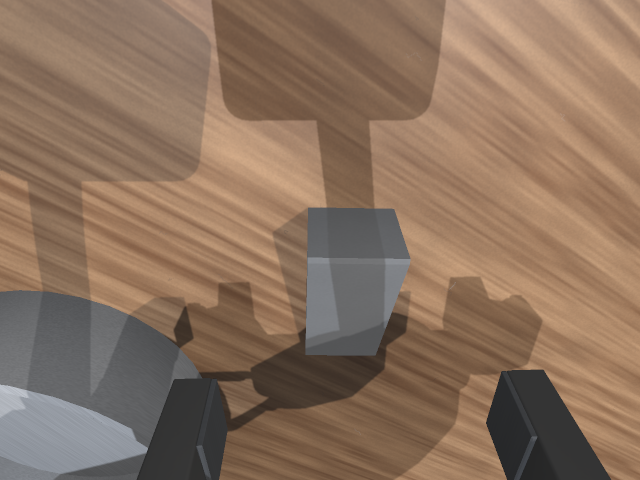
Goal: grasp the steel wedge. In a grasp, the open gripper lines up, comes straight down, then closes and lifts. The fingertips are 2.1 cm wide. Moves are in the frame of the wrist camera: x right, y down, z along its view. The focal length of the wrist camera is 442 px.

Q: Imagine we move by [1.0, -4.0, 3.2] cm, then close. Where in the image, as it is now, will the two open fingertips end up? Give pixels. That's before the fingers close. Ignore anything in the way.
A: [272, 252] and [485, 247]

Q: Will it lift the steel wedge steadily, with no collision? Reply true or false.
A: true

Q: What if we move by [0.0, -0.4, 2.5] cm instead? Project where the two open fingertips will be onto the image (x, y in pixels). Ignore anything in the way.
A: [240, 363] and [463, 358]

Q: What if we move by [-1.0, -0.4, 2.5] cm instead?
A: [209, 364] and [431, 358]

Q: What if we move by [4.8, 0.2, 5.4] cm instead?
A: [377, 358] and [562, 354]
